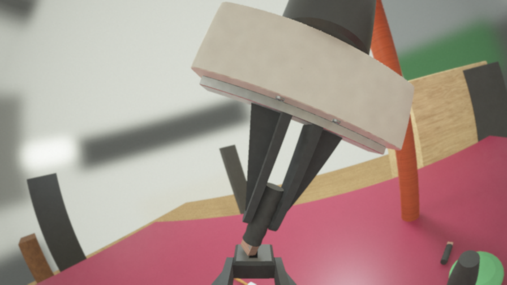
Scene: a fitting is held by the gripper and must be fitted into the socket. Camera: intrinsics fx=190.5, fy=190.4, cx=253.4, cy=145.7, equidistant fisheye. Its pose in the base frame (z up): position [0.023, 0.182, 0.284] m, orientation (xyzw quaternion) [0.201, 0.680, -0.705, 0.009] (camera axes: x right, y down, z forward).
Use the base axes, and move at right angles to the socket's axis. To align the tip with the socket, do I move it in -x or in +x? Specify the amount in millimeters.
-x, 3.4 mm
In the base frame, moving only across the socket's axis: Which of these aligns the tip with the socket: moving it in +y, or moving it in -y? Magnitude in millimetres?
+y, 2.6 mm
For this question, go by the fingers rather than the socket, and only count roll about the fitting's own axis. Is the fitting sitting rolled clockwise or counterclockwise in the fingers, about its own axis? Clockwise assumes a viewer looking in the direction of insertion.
Counterclockwise
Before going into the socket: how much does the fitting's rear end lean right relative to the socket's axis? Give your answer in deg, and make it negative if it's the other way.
+19
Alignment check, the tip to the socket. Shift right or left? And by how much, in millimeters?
Right, 4.1 mm
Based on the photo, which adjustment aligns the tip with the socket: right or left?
Right
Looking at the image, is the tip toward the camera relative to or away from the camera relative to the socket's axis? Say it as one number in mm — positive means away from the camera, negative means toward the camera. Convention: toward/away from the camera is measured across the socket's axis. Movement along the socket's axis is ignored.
+1.6
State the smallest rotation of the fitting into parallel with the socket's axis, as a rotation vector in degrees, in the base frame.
[6, 19, -2]
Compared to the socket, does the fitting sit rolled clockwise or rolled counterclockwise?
Counterclockwise
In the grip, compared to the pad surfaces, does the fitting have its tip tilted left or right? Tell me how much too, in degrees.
0°
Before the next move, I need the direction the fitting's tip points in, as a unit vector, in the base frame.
[0.55, -0.24, -0.80]
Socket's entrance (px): (253, 253)
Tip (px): (247, 250)
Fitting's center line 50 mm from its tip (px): (272, 190)
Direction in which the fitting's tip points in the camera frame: [-0.33, 0.94, 0.09]
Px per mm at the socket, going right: 1.4
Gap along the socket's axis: 2.0 mm
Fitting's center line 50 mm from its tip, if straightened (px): (246, 186)
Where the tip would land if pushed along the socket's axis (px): (247, 252)
